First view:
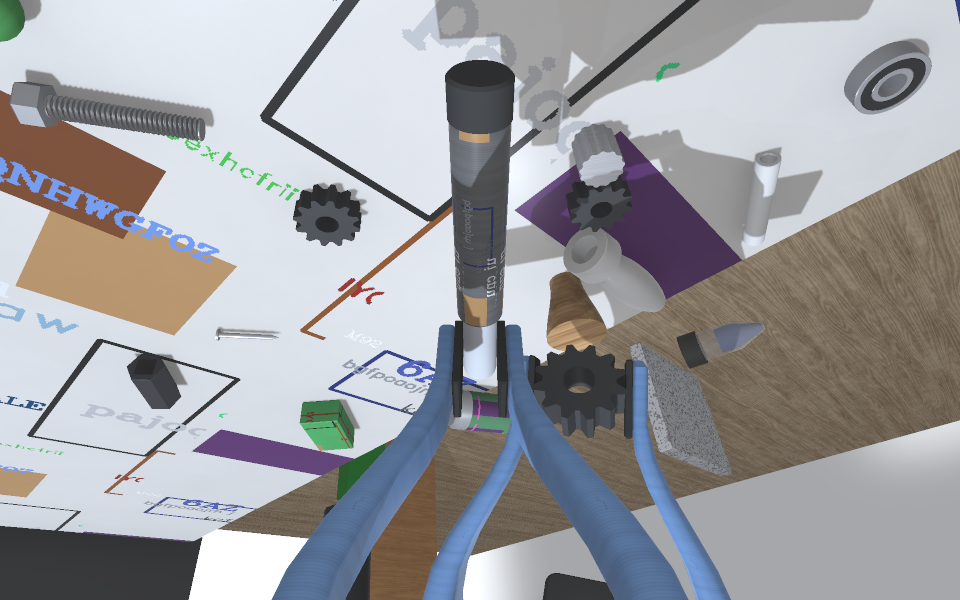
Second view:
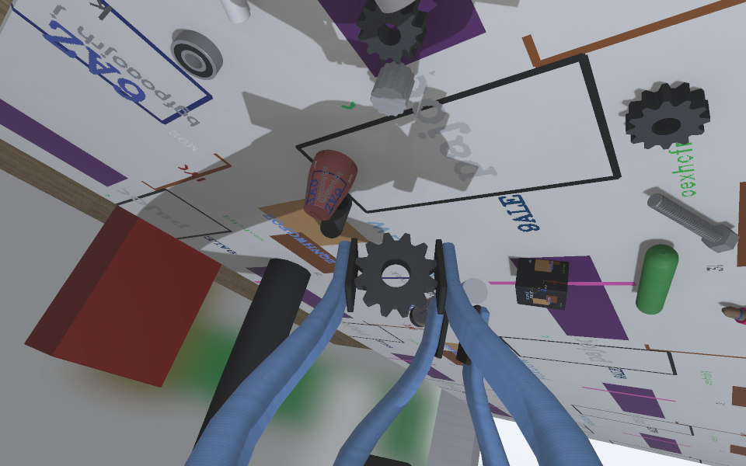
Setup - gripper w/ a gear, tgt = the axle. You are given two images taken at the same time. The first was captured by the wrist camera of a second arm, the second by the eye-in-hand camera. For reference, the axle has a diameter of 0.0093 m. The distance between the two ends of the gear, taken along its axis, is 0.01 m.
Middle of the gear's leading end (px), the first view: (579, 379)
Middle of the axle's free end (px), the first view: (479, 366)
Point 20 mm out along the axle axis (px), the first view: (479, 403)
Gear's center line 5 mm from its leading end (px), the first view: (579, 389)
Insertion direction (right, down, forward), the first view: [0.00, -0.68, -0.73]
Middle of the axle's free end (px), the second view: (475, 290)
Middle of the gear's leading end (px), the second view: (395, 278)
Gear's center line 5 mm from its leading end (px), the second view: (395, 275)
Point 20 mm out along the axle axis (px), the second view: (498, 280)
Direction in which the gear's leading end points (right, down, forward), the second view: [0.05, 0.30, 0.95]
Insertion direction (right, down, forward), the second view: [-0.12, 0.30, 0.95]
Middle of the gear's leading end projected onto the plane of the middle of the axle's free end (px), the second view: (394, 279)
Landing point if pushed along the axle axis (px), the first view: (580, 374)

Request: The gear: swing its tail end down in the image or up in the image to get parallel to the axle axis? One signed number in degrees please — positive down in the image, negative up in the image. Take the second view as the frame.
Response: 0

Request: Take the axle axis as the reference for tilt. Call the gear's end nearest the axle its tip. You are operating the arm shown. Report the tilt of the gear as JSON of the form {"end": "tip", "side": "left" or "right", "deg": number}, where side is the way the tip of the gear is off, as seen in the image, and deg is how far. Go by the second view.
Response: {"end": "tip", "side": "right", "deg": 10}

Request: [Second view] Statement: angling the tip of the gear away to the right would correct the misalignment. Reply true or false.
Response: false

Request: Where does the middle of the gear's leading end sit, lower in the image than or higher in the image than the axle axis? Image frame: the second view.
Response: Higher

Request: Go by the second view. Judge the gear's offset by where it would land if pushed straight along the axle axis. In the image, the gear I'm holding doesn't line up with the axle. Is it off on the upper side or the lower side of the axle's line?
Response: upper
